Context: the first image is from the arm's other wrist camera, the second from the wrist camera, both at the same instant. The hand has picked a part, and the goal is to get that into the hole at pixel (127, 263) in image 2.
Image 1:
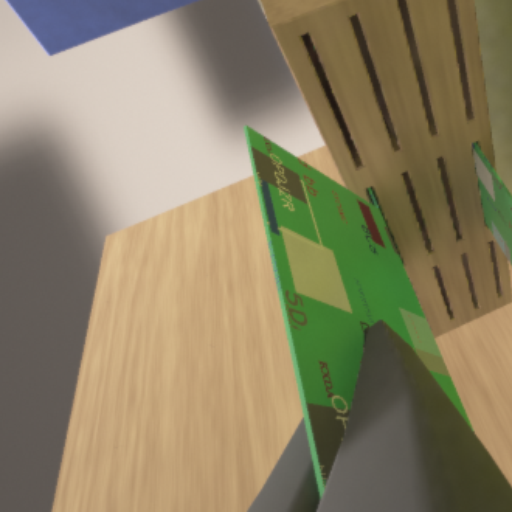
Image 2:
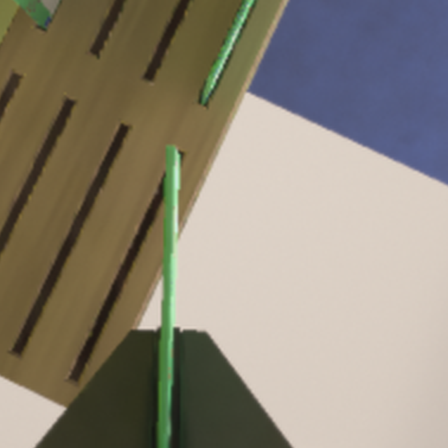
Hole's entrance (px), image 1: [336, 109]
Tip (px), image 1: [319, 172]
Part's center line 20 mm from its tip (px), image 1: [338, 226]
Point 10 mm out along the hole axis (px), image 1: [344, 130]
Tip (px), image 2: [173, 292]
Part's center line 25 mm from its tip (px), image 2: [171, 316]
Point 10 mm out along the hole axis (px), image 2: [124, 268]
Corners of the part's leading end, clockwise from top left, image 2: [174, 162], [179, 162], [172, 429], [167, 429]
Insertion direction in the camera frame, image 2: [-0.03, 0.15, 0.99]
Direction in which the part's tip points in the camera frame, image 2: [-0.03, 0.15, 0.99]
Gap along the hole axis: 20.8 mm
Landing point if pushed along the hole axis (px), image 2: [174, 278]
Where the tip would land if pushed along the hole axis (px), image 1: [304, 126]
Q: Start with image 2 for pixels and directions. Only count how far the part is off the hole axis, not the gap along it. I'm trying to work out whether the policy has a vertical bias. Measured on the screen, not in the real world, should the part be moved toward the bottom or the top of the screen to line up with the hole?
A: Top
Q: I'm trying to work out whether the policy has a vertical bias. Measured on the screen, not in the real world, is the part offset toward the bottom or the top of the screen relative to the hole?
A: Bottom
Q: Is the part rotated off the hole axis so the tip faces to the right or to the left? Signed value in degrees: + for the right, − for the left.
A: 0
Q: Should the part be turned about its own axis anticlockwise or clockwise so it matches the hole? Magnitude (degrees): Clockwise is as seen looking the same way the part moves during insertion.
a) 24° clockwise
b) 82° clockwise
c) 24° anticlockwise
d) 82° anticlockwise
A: a
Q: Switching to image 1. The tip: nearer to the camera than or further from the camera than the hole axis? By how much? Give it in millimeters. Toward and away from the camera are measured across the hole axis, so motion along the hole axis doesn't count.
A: Further, 1.9 mm
